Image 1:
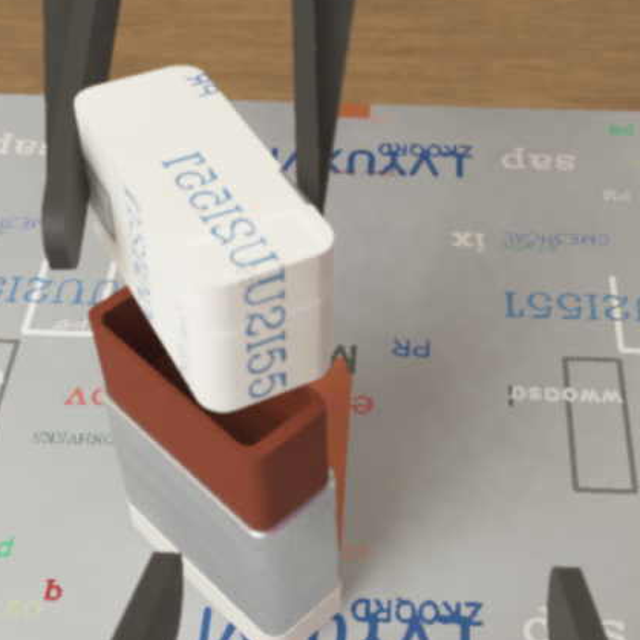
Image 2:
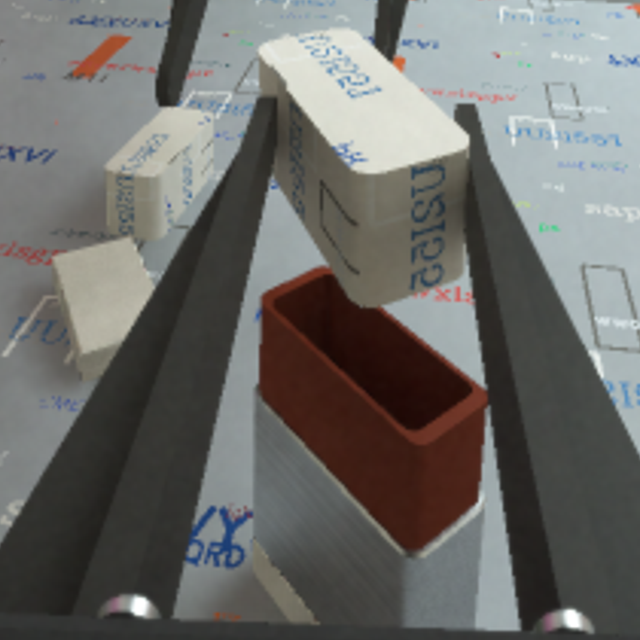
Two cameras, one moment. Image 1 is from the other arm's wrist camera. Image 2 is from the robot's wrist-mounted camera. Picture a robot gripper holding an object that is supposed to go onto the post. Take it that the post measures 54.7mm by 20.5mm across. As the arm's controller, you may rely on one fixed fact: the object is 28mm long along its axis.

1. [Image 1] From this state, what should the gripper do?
Tilt the object's rear end 3° left and 3° towards the camera, pivoting on its bottom. Twist it 16° counterclockwise, as seen from its rear end. Move the object 2.4 mm left and 8.1 mm away from the camera. Then guide it straight on.

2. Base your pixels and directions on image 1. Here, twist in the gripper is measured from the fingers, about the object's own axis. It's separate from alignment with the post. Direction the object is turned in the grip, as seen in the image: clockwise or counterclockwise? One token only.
counterclockwise

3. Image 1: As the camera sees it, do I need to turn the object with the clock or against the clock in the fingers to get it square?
with
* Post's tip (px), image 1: (203, 357)
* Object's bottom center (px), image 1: (206, 290)
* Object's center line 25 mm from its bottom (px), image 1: (198, 181)
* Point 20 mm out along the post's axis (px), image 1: (192, 289)
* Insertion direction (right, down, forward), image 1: [-0.01, 0.68, 0.74]
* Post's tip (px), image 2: (366, 343)
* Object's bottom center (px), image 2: (354, 208)
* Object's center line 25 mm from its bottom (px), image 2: (353, 104)
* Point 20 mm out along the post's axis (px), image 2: (369, 261)
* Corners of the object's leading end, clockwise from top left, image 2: (257, 153), (351, 130), (474, 275), (359, 315)
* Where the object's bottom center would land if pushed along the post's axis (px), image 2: (350, 318)
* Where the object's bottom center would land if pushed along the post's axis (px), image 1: (219, 386)
